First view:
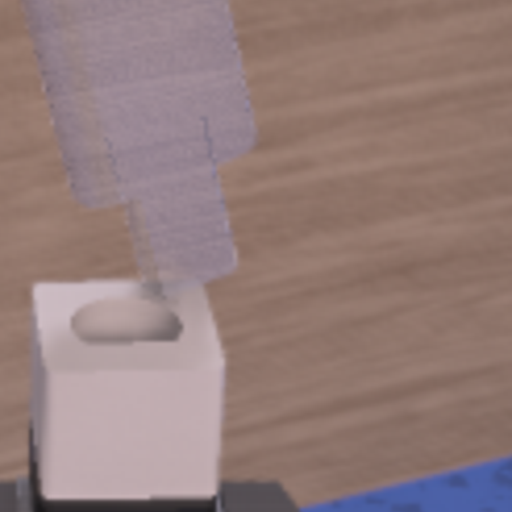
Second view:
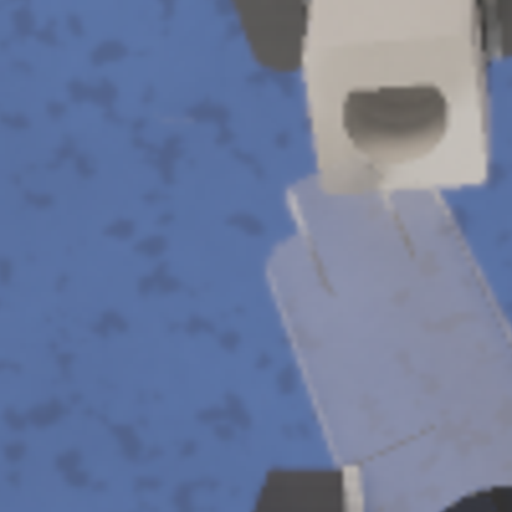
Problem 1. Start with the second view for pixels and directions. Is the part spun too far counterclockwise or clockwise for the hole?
Counterclockwise

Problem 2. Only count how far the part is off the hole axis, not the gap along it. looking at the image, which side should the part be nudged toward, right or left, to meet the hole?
right

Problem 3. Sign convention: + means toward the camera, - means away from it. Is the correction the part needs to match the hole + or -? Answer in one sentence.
The correction is +.

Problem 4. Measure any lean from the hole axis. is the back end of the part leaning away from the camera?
no

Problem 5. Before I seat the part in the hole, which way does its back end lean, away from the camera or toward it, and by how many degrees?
Toward the camera, by 6 degrees.

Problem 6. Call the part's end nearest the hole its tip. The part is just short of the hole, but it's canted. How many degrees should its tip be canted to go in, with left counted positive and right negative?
-13°
